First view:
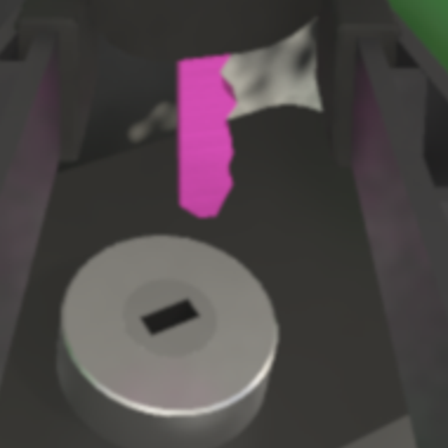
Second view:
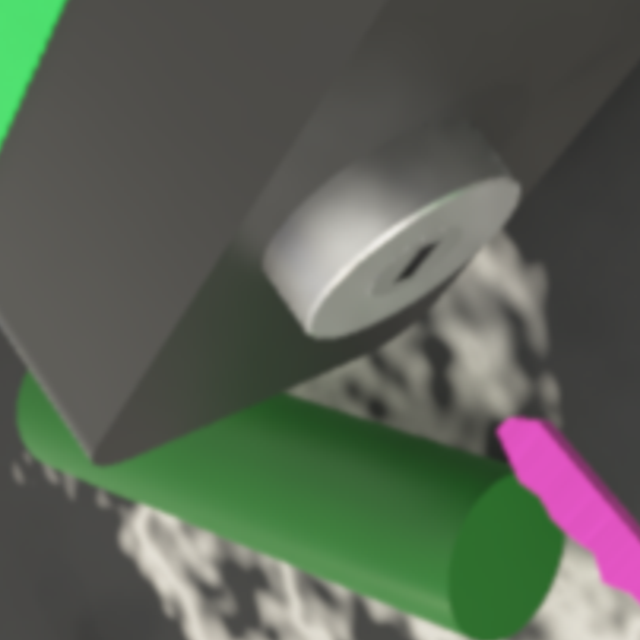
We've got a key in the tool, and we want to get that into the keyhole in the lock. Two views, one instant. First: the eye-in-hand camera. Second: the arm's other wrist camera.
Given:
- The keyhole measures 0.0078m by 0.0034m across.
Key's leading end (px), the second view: (509, 423)
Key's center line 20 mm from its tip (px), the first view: (208, 103)
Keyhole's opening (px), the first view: (170, 317)
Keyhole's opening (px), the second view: (416, 261)
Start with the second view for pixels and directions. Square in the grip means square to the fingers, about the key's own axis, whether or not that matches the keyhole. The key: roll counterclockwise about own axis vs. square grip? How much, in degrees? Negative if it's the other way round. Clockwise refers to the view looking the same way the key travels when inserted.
10
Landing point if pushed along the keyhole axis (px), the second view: (401, 273)
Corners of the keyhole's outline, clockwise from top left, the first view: (139, 317), (188, 298), (200, 316), (151, 336)
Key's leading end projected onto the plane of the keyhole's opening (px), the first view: (186, 321)
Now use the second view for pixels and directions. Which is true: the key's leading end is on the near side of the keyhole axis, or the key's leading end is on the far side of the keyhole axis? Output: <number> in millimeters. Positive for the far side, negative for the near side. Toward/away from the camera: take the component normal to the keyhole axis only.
0.2
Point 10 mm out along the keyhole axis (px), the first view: (178, 266)
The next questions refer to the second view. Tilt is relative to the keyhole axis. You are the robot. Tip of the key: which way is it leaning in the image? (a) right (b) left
b
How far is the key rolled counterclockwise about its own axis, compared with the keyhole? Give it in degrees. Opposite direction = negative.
-21
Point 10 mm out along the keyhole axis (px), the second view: (466, 330)
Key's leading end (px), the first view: (206, 207)
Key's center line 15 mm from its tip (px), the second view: (591, 521)
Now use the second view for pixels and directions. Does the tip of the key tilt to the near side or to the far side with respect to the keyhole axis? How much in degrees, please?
10° to the far side
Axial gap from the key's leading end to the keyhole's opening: 21.7 mm
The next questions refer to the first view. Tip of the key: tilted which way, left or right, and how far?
6° to the right
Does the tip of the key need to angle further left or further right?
Further left
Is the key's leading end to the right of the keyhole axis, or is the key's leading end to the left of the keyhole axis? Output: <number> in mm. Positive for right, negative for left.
2.2
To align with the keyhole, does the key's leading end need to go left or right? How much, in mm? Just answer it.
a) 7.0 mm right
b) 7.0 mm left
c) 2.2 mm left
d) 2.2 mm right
c
